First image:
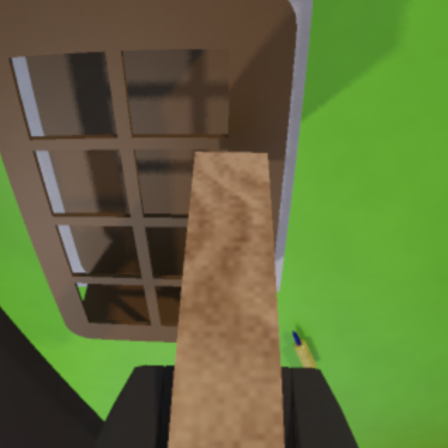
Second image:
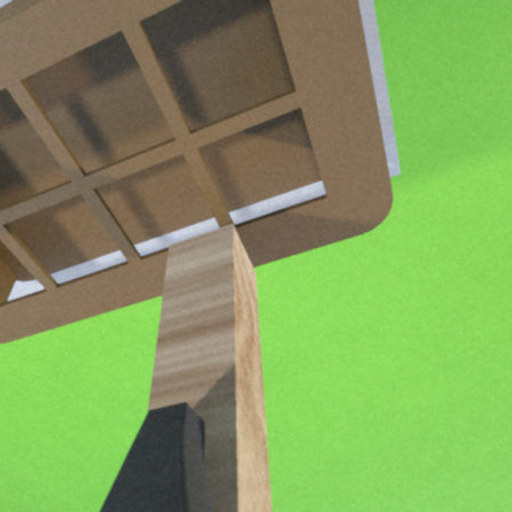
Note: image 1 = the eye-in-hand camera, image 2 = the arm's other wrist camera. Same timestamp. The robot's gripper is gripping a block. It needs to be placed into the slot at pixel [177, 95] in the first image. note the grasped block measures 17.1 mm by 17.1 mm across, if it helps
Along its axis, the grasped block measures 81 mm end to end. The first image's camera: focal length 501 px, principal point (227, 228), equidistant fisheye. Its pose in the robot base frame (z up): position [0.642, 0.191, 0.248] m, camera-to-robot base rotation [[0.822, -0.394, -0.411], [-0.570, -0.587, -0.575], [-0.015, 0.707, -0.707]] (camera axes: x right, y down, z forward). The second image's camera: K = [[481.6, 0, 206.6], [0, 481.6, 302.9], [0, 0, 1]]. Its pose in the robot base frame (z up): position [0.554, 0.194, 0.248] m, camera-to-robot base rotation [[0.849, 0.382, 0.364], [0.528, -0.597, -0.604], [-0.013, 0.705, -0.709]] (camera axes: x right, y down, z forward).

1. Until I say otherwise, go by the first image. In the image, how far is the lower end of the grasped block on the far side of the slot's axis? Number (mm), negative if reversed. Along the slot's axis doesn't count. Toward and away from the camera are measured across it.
17

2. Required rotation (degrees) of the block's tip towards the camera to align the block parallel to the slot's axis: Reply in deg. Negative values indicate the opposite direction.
-1
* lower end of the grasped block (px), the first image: (231, 179)
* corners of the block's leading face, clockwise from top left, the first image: (195, 151), (267, 152), (263, 205), (197, 204)
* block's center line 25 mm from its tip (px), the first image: (229, 255)
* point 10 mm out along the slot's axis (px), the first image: (172, 117)
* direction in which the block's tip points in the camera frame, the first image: [0.02, -0.72, 0.70]
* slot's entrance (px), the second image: (264, 173)
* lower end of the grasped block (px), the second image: (213, 259)
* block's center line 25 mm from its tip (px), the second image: (211, 331)
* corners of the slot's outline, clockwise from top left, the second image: (197, 148), (300, 107), (327, 197), (234, 228)
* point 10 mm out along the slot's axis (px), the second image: (267, 196)
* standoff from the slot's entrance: 9 mm
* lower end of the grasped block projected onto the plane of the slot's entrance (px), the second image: (213, 238)
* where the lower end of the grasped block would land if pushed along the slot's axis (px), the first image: (231, 158)

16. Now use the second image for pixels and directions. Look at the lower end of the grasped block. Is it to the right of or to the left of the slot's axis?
left

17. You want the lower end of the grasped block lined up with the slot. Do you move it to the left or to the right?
right
